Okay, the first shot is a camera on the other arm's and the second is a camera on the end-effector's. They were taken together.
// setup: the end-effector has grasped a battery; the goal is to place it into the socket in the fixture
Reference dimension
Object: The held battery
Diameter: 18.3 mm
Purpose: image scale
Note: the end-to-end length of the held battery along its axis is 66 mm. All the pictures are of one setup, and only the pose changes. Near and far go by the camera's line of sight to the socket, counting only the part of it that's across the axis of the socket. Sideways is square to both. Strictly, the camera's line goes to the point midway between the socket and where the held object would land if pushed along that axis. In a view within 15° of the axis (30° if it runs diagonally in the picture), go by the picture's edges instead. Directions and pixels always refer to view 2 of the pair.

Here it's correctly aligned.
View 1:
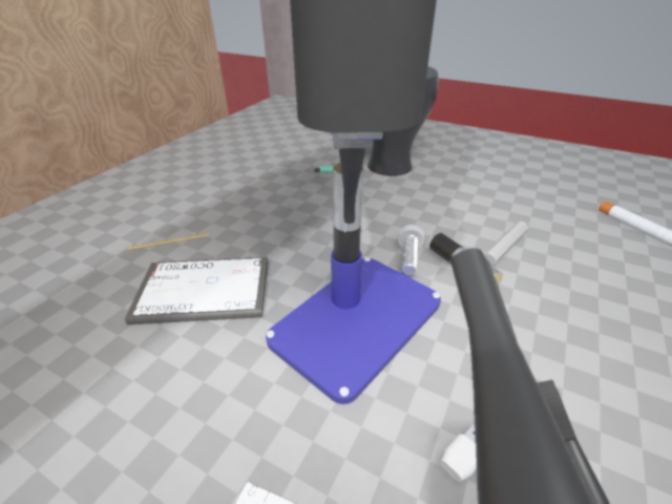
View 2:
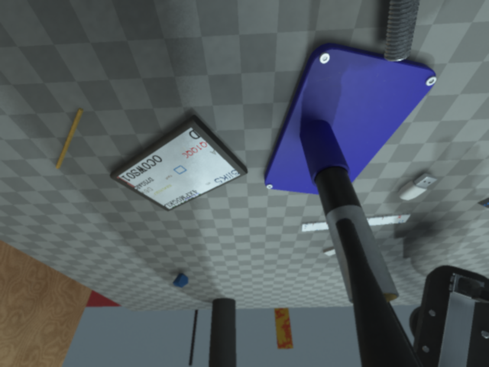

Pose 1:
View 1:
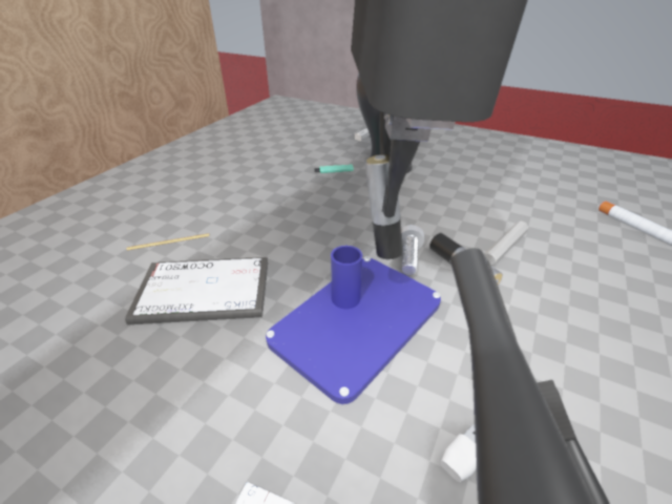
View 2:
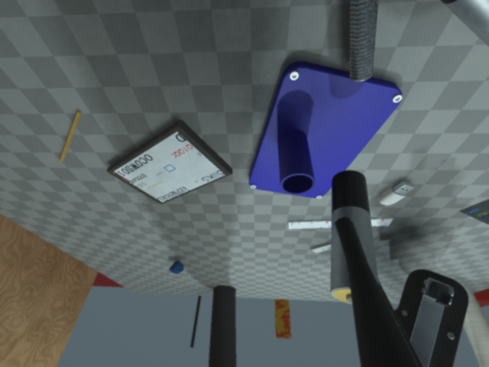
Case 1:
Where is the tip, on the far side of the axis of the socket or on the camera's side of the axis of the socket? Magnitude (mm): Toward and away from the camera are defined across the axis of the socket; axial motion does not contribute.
0.5 mm to the camera's side

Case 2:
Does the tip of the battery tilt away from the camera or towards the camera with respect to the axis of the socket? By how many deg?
7° away

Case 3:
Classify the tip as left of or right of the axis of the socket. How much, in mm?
29.3 mm right
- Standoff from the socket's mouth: 4.8 mm
